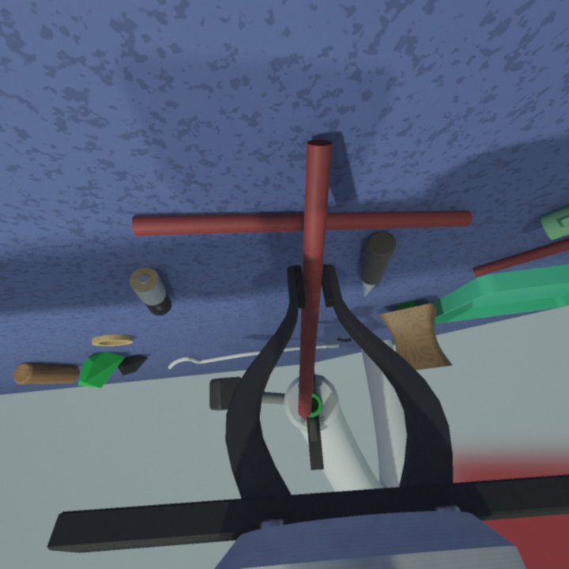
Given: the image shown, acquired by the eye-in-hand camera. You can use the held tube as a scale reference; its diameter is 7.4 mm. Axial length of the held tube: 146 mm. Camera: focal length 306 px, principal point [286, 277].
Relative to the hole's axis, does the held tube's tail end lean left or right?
Right
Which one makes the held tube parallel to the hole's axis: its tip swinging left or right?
Right
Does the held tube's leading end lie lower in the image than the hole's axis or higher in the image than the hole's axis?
Lower
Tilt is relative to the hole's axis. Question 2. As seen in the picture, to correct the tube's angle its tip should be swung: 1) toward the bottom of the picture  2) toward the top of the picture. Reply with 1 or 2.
2
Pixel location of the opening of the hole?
[311, 404]
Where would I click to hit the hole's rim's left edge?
[303, 404]
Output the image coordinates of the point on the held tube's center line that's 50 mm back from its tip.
[307, 356]
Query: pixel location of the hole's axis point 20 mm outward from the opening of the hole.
[310, 405]
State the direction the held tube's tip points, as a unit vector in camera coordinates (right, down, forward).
[0.01, 0.79, 0.61]
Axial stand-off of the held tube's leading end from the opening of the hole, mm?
Unclear from nearly end-on: roughly 46 to 72 mm. A side view would help.
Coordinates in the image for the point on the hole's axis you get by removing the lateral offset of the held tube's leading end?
[310, 408]
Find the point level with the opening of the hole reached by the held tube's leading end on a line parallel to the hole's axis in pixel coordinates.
[306, 407]
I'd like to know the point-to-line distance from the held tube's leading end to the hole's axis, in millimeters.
3.7 mm
